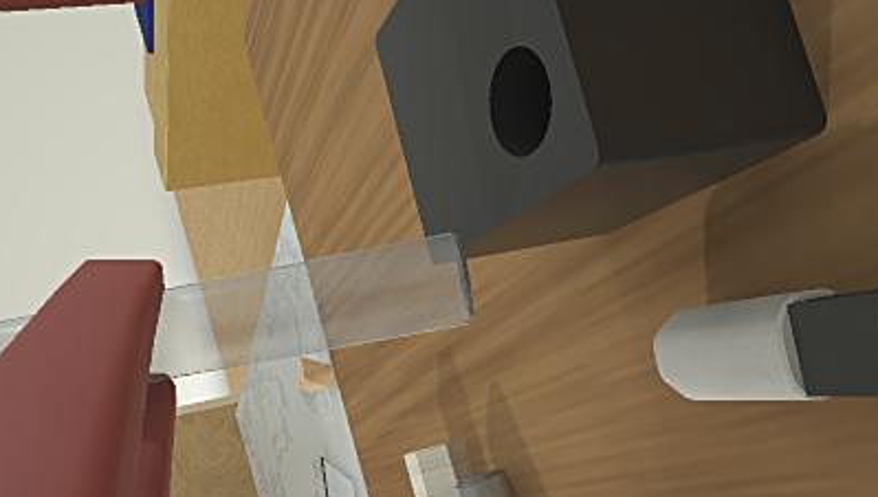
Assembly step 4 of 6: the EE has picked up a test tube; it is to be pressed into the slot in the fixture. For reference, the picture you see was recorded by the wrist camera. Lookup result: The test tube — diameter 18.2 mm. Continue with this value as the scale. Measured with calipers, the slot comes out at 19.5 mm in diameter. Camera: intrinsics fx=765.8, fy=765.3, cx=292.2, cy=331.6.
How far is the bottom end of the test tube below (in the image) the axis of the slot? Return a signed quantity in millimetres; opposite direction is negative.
+30.6
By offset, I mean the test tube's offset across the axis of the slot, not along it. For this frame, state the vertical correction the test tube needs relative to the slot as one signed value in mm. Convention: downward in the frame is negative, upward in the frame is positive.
+30.6 mm
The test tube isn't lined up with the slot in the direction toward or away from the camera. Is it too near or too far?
Too far
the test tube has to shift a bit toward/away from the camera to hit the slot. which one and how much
toward, 8.7 mm
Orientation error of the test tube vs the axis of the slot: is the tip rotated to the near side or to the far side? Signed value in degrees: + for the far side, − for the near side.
-22
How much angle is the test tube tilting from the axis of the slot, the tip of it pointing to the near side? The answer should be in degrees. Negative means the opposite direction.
+22
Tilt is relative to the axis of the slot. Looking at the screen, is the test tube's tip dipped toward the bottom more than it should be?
No
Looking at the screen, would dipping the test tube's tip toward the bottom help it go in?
Yes
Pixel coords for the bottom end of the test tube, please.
[464, 277]
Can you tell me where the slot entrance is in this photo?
[518, 103]
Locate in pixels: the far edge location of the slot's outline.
[489, 112]
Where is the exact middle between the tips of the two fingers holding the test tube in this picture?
[133, 332]
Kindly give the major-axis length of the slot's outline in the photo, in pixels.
111 px
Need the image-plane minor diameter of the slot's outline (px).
62 px
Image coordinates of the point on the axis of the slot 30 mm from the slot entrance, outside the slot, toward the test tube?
[366, 121]
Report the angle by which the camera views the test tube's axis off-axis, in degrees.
83°
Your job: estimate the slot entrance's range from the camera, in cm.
15.1 cm
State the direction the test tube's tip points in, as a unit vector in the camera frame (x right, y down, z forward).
[0.98, -0.18, -0.11]
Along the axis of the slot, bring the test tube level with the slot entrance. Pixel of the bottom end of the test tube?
[510, 269]
